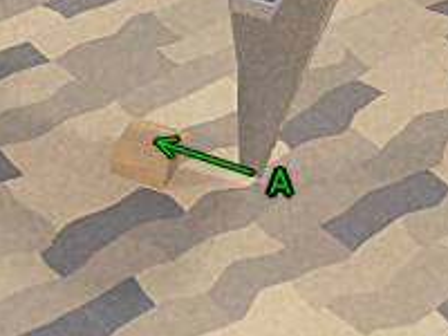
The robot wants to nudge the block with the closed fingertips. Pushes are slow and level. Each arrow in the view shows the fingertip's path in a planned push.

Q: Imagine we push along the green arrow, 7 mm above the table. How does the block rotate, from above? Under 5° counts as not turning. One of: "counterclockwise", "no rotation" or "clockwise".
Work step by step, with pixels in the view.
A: The push goes from (251, 172) to (157, 141).
In the view, it goes mostly left.
The center of mass is at (148, 152).
The push's line passes above the center of mass.
Pushing left, above the center of mass, turns it counterclockwise.
Answer: counterclockwise
